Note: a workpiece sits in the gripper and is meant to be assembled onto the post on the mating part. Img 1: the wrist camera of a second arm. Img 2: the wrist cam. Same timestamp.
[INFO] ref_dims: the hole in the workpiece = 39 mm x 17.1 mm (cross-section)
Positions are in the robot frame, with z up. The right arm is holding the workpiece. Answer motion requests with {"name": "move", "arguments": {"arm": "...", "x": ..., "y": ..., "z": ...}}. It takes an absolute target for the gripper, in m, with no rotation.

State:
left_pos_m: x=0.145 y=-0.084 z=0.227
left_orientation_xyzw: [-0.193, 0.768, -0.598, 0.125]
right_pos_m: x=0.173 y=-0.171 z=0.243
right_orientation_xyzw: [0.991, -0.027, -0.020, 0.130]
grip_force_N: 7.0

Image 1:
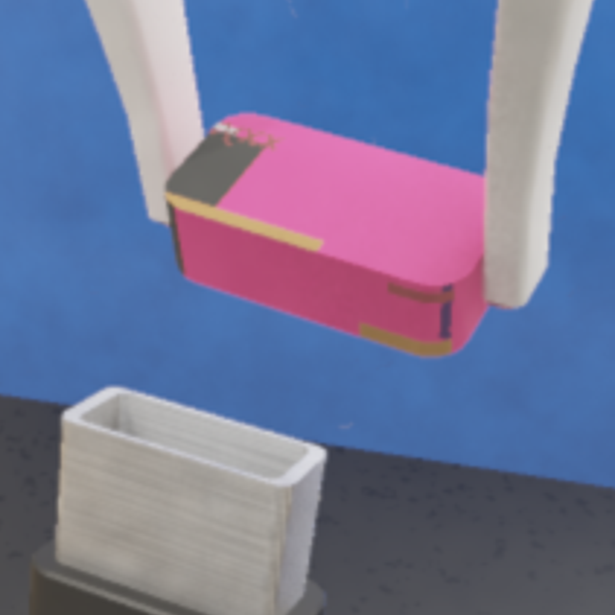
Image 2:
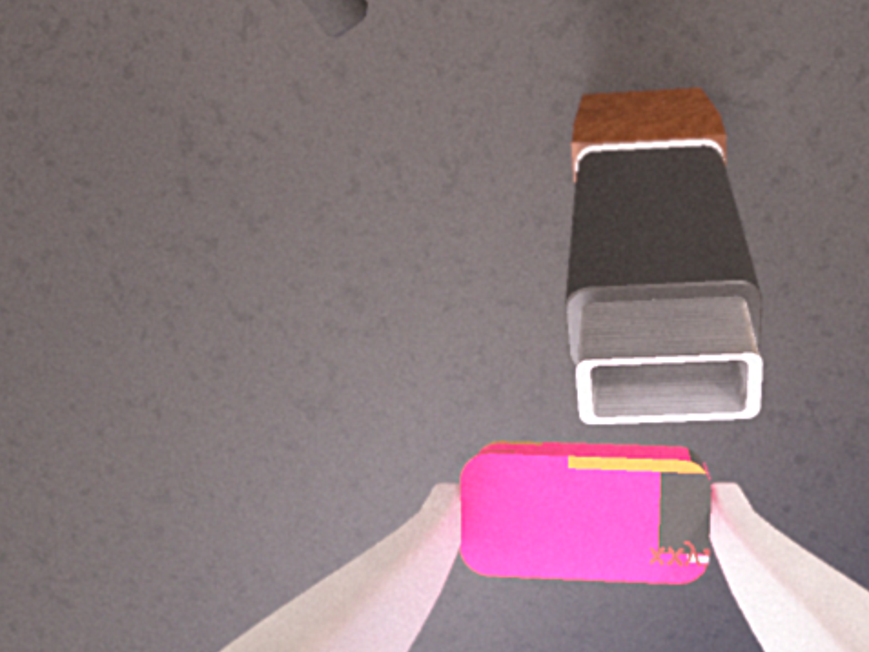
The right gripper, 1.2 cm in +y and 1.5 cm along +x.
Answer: {"name": "move", "arguments": {"arm": "right", "x": 0.188, "y": -0.159, "z": 0.243}}
